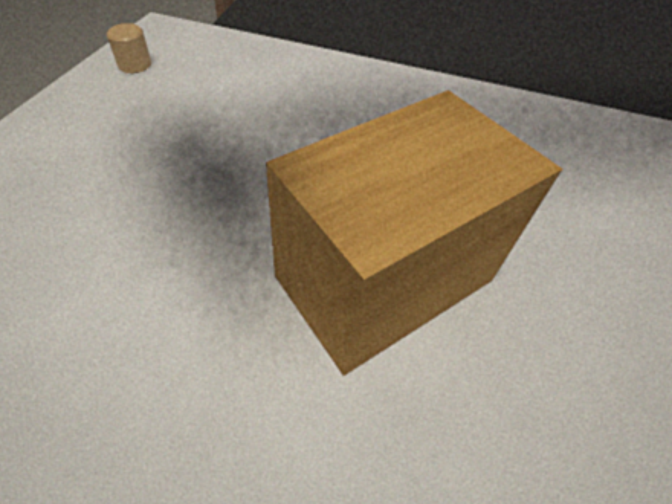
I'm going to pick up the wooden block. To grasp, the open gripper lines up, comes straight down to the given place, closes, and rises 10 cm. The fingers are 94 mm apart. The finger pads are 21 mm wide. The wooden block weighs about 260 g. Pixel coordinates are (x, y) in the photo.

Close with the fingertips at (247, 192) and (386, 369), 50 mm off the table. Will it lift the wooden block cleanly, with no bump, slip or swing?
Yes.
